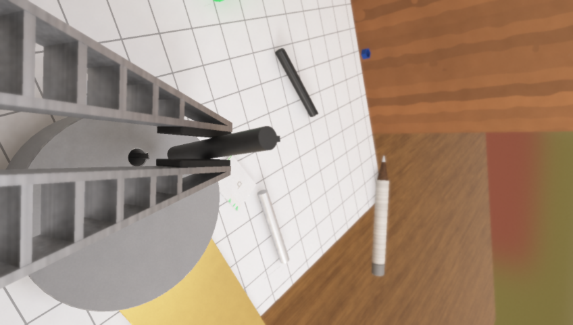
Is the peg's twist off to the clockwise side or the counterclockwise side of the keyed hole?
clockwise
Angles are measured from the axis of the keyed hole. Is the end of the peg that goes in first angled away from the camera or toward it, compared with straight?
away
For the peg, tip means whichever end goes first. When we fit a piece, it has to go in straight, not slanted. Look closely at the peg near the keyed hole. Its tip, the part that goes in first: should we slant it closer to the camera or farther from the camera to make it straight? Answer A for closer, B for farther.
A
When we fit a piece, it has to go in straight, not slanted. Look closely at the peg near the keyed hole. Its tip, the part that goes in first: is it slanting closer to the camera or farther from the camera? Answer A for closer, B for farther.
B
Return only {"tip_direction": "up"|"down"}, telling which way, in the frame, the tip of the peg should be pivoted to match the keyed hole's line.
{"tip_direction": "up"}
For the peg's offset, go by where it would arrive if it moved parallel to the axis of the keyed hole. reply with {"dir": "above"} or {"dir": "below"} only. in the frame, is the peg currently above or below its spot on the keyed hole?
{"dir": "above"}
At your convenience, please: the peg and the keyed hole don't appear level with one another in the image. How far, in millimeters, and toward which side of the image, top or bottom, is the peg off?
Toward the top, 2 mm
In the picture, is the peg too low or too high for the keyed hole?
It's too high in the picture.
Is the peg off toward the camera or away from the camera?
away from the camera
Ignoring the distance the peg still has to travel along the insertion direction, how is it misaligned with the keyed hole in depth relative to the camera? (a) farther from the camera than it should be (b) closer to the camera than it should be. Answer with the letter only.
a
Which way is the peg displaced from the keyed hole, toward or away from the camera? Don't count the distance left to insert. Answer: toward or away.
away
